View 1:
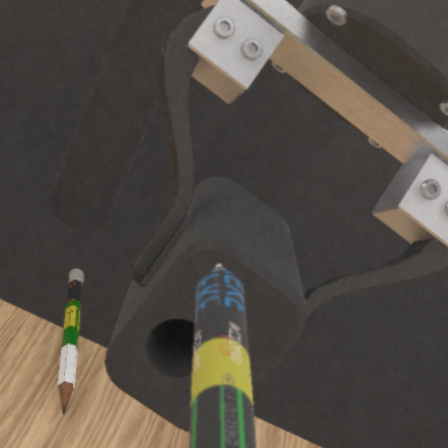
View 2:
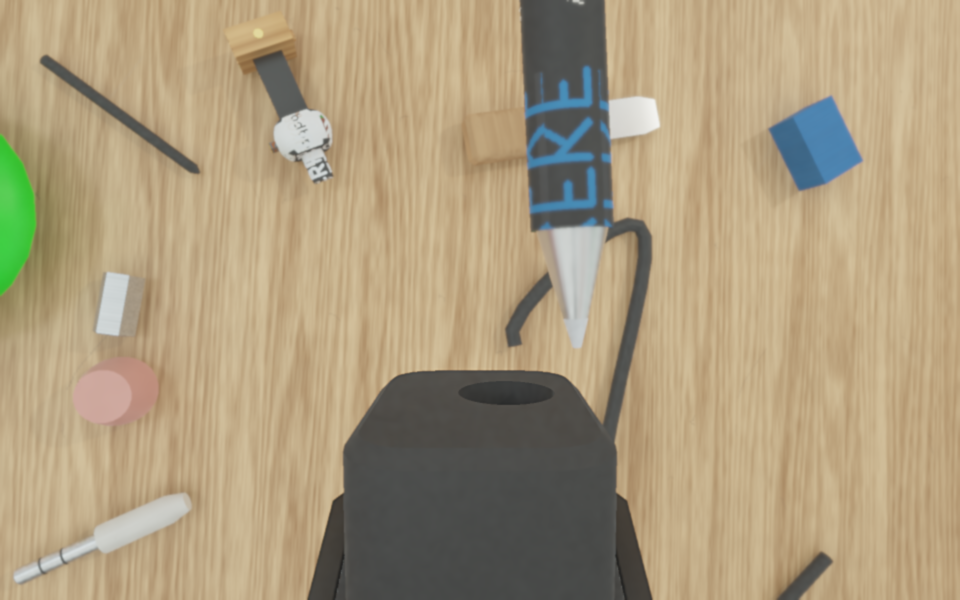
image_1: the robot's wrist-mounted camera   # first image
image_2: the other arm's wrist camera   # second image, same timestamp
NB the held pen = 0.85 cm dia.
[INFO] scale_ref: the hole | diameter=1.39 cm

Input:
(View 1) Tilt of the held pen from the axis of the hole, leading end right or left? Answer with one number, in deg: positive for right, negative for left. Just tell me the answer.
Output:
-2

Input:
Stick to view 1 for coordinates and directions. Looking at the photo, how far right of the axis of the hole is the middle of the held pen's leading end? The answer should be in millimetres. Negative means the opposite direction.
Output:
+6.4

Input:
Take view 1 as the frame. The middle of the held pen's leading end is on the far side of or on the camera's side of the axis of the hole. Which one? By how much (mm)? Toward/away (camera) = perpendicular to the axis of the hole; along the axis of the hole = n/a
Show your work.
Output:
View 1: leading end at (219, 266), hole at (178, 348)
View 2: leading end at (576, 347), hole at (506, 392)
Let g be the gap along the axis, d the offset away from view 1's camera, and s the offset to the right in view 1
s ≈ 6.4 mm
In view 1 it looks -16.9 mm out along the axis: 0.42 g + 0.91 d - 0.04 s = -16.9
In view 2 it looks 4.7 mm out along the axis: 0.97 g + 0.21 d - 0.13 s = 4.7
Solving: g = 10.7 mm, d = -23.2 mm
Final answer: 23.2 mm to the camera's side

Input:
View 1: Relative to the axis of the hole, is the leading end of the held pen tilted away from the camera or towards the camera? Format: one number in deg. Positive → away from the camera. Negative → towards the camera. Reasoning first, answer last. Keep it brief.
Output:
If it were straight, the held pen would be seen about 19° from end-on
It's seen about 22° from end-on
Its back end leans 22 - 19 = 3° away from the camera, so its leading end points towards the camera
Final answer: -3
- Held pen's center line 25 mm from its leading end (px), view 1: (220, 323)
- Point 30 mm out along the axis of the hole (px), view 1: (166, 418)
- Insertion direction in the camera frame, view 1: [0.02, -0.32, 0.95]
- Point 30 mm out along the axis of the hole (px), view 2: (507, 182)
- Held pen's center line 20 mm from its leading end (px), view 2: (568, 152)
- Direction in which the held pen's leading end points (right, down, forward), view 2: [0.05, 1.00, 0.07]
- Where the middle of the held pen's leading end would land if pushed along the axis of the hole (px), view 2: (575, 447)
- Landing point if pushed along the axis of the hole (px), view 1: (220, 249)

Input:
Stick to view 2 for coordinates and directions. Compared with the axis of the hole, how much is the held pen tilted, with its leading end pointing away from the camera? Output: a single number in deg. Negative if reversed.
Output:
-1
